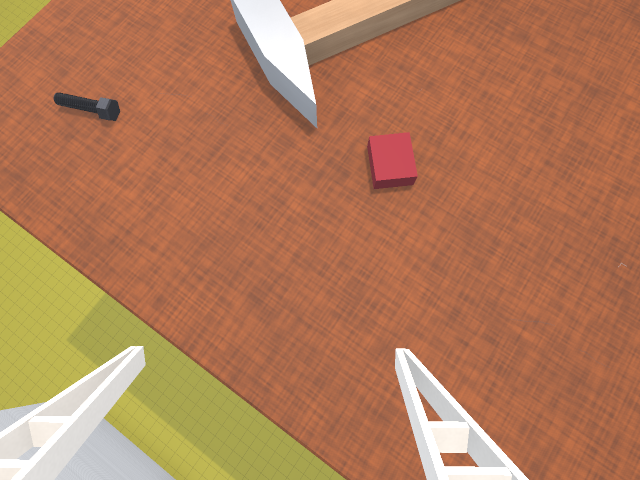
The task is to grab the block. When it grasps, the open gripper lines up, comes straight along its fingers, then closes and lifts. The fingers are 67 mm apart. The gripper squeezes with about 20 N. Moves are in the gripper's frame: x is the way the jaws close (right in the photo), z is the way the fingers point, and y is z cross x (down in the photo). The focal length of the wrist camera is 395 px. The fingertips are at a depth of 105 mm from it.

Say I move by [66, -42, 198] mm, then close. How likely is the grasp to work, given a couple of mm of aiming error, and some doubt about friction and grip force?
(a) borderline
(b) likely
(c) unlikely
b

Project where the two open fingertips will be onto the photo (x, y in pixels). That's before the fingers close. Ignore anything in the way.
[352, 159] and [445, 159]

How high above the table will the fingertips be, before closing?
11 mm

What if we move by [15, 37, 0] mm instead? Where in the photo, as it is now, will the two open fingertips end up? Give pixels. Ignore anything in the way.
[211, 470] and [443, 474]

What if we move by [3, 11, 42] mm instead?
[206, 323] and [384, 325]

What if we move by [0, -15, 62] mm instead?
[208, 243] and [371, 244]

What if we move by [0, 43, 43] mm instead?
[205, 394] and [372, 396]
